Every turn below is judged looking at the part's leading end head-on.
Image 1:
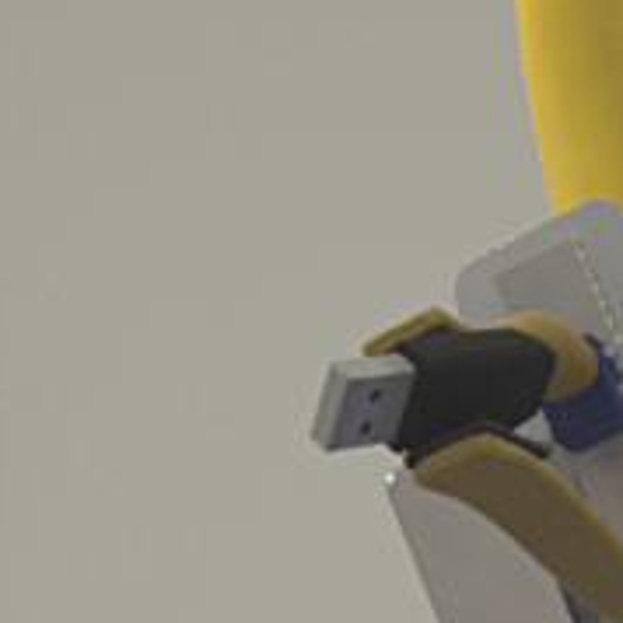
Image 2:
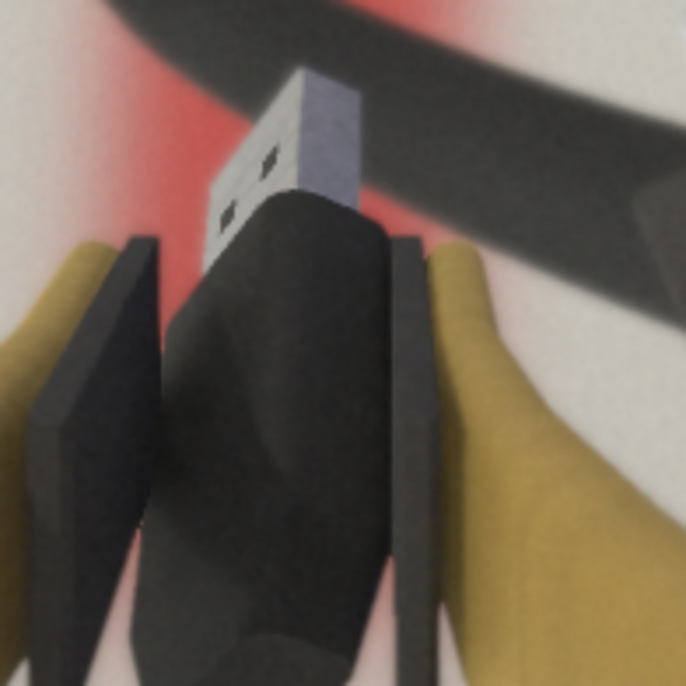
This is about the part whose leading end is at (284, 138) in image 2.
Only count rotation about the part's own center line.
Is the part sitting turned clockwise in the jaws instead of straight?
no
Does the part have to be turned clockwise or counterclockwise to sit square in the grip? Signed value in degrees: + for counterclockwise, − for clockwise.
-30.8
